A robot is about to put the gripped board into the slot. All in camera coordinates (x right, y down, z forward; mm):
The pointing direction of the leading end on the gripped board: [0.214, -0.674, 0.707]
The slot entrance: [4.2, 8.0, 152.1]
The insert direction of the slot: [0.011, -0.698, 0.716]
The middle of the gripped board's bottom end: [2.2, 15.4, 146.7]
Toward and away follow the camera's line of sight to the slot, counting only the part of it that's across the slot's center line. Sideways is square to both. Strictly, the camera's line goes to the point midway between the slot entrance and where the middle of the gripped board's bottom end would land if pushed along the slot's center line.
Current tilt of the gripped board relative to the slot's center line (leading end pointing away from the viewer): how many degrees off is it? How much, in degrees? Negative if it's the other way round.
1
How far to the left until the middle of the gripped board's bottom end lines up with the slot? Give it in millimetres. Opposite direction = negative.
-2
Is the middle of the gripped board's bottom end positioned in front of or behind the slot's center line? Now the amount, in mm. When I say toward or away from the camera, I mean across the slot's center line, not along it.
behind, 2 mm
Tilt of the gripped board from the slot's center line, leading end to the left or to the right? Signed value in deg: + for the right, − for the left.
12
